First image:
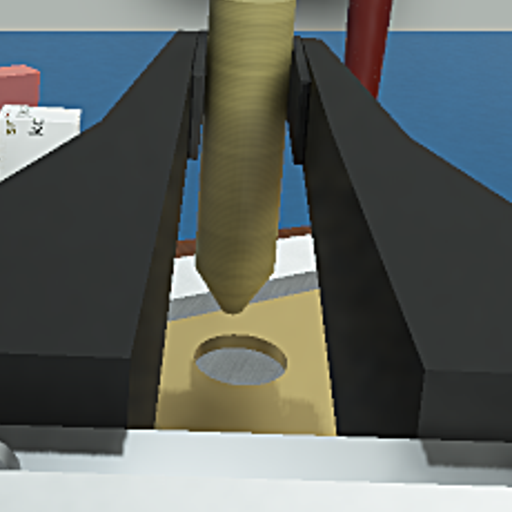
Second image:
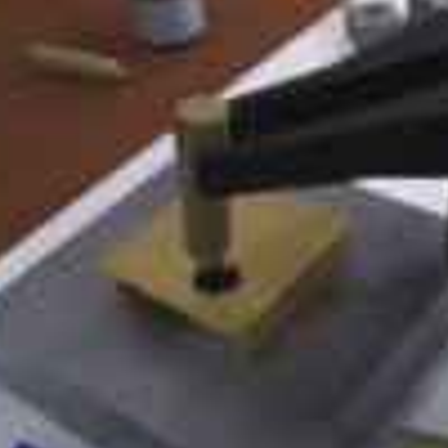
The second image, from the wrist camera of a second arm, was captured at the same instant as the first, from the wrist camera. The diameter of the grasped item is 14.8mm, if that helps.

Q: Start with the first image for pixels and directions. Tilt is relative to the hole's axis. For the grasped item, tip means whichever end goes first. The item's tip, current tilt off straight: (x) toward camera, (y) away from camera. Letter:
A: y
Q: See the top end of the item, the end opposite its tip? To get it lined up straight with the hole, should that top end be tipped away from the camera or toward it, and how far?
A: Away from the camera, 4.3 degrees.
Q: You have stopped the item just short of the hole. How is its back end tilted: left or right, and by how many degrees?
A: Left, 1.6°
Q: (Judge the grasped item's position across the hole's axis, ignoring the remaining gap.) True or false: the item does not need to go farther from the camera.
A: True
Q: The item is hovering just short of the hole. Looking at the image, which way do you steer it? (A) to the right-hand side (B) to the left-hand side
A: A
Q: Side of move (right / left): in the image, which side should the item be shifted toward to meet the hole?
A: Right
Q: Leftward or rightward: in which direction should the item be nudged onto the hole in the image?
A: Rightward
